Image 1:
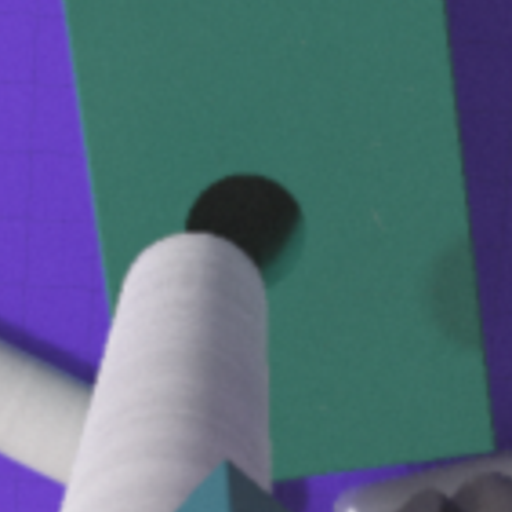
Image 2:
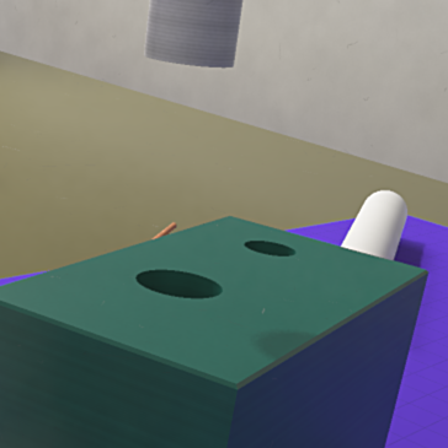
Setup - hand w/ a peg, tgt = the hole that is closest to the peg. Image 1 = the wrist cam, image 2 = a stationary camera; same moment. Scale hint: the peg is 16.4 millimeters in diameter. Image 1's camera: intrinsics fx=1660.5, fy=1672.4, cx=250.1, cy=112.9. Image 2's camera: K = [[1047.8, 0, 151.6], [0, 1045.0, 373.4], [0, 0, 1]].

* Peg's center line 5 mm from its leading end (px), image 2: x=192, y=31
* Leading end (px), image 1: x=194, y=304
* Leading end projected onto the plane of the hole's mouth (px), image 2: x=157, y=272
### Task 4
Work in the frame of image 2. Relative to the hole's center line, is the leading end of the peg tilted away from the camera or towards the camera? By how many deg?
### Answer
0°
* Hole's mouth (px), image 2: x=179, y=283
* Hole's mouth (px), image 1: x=245, y=233
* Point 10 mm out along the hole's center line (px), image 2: x=187, y=233
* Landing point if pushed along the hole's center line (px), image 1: x=198, y=223
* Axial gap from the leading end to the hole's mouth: 40 mm
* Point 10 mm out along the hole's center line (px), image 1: x=246, y=251
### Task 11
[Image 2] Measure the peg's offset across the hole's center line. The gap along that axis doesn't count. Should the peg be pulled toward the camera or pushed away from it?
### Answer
pulled
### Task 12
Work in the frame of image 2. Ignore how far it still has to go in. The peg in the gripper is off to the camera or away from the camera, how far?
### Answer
Away from the camera, 5 mm.
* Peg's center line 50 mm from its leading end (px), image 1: x=172, y=476
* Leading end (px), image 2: x=188, y=60
